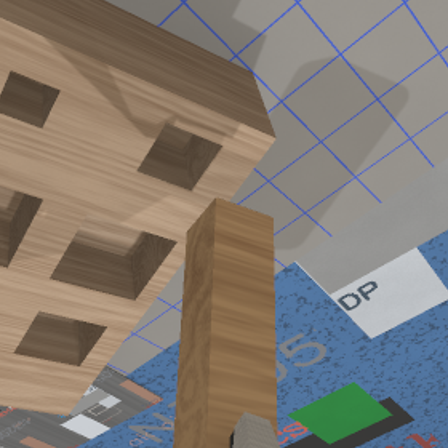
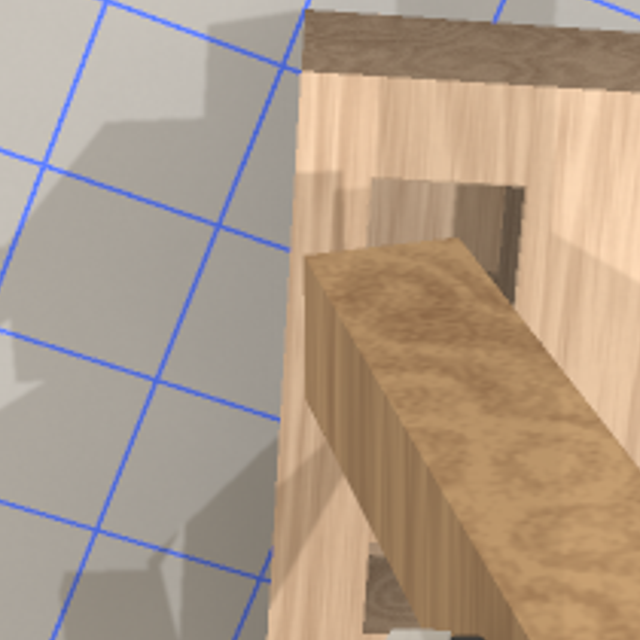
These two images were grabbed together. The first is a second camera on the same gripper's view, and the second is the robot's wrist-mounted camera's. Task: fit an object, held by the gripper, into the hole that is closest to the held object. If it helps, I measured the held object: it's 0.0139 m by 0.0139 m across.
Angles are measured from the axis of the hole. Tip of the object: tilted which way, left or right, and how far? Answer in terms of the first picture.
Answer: 12.1° to the right
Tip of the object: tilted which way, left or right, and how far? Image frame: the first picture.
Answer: 12.1° to the right
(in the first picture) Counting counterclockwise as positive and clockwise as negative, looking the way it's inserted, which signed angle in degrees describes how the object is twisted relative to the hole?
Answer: 4.4°
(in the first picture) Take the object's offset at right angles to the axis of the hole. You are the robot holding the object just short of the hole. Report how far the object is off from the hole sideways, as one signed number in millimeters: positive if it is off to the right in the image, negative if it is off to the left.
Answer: +8 mm
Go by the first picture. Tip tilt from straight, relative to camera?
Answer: 8.5° toward the camera.
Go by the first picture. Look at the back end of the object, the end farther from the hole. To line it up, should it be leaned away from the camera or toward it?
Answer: Toward it
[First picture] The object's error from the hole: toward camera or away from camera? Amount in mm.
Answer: Toward camera, 3 mm.
